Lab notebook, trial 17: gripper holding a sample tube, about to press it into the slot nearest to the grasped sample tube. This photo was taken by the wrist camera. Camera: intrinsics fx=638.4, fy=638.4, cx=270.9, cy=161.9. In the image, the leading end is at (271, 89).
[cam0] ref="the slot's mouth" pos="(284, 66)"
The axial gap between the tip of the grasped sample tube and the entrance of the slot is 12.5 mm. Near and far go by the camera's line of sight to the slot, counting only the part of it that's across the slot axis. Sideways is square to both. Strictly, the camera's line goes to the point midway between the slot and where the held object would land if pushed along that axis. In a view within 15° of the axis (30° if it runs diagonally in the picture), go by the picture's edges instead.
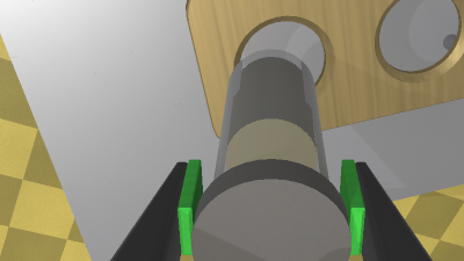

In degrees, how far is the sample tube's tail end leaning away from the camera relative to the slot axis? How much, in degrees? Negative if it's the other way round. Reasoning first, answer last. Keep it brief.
Leading end at (271, 89)
50 mm back along its center line: (271, 202)
If it were straight, that would be at (322, 201)
The difference has a component of 18.9 px towards the camera
At about 4.58 px/mm, that's 18.9 / 4.58 = 4.1 mm
Its tail end leans asin(4.1 / 50) = 5° that way, so its leading end points away from the camera
So: -5

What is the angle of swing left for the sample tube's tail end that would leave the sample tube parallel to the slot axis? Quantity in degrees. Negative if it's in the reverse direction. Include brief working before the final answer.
Leading end at (271, 89)
50 mm back along its center line: (271, 202)
If it were straight, that would be at (322, 201)
The difference has a component of 45.3 px left
At about 5.63 px/mm, that's 45.3 / 5.63 = 8.0 mm
Its tail end leans asin(8.0 / 50) = 9° that way, so its leading end points right
So: -9

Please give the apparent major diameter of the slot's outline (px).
89 px

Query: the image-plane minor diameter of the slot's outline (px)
80 px

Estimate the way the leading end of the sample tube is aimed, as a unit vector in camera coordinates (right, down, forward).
[0.00, -0.50, 0.87]

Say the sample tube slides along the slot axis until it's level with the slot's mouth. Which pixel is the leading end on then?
(262, 70)

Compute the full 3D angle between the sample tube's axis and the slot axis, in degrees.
10 degrees
